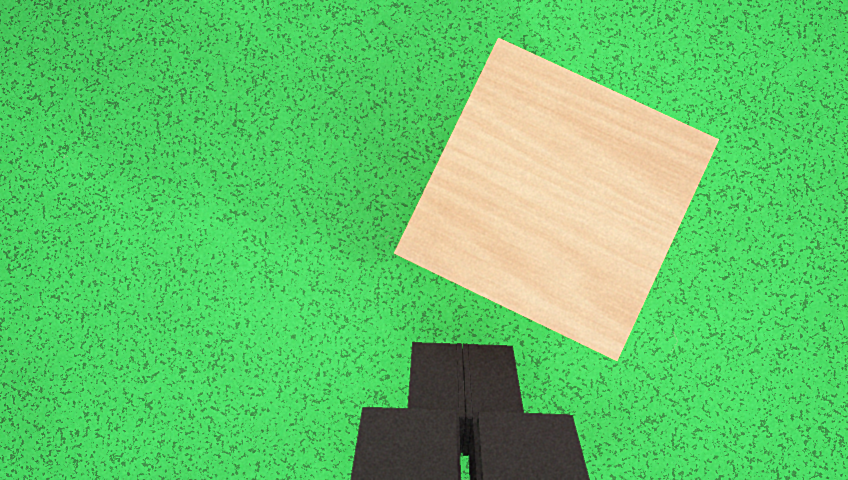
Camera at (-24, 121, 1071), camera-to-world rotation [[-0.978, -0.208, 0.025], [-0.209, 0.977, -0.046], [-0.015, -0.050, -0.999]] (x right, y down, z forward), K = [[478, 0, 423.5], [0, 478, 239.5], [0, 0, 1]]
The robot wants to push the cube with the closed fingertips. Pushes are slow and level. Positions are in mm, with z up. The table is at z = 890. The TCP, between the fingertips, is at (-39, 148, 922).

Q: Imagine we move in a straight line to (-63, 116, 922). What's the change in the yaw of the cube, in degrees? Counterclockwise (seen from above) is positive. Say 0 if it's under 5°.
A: 28

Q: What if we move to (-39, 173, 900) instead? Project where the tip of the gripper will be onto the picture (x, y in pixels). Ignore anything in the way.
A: (442, 419)
